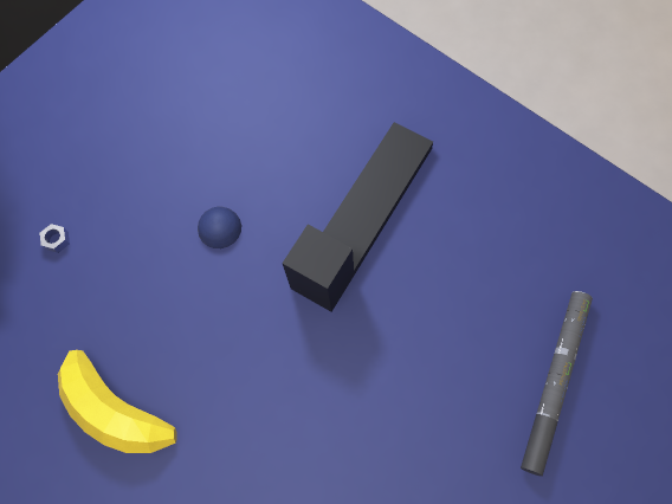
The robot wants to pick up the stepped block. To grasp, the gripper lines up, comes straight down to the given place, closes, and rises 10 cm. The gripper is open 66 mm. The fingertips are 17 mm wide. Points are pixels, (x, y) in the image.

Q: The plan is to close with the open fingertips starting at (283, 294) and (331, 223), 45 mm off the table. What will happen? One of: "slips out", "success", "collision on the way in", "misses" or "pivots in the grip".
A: success
